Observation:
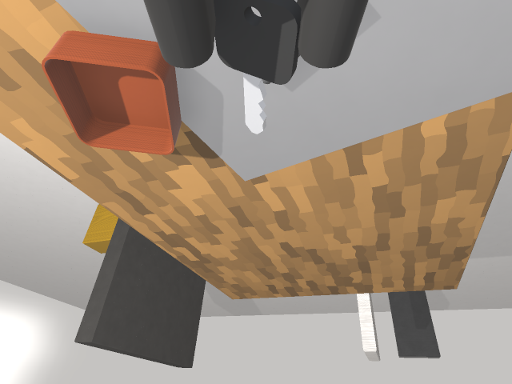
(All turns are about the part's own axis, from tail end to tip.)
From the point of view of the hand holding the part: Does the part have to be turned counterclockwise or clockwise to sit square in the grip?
counterclockwise
